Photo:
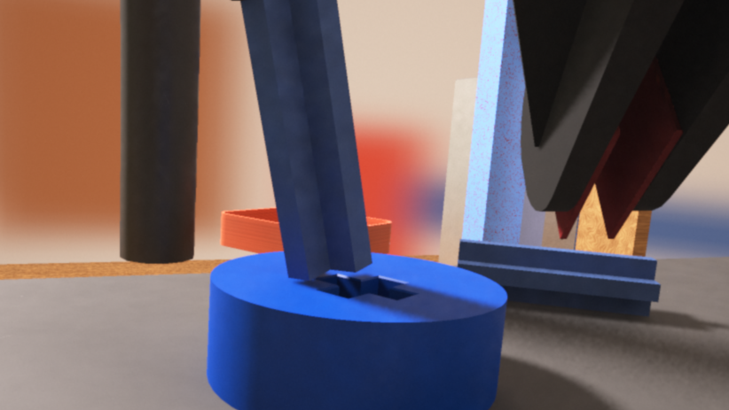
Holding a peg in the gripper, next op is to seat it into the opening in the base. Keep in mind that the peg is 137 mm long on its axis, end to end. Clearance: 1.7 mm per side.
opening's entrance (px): [364, 286]
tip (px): [328, 264]
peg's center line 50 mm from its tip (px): [311, 155]
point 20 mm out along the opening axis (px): [368, 241]
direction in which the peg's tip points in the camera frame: [0.13, 0.96, 0.25]
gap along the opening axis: 6.4 mm
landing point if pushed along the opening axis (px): [327, 277]
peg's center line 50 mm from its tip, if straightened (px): [336, 153]
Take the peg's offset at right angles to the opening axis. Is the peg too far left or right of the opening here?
left
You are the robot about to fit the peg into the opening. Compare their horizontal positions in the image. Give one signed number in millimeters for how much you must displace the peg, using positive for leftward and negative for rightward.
-16.8 mm
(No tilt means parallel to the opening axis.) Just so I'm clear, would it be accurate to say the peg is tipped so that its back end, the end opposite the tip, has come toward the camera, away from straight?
Yes
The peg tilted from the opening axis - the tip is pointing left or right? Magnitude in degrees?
right, 12°
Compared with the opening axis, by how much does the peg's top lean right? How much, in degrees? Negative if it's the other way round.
-12
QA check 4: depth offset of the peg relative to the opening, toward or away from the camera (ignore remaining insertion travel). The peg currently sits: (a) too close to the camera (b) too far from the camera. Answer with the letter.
b
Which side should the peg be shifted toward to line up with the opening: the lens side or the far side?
the lens side
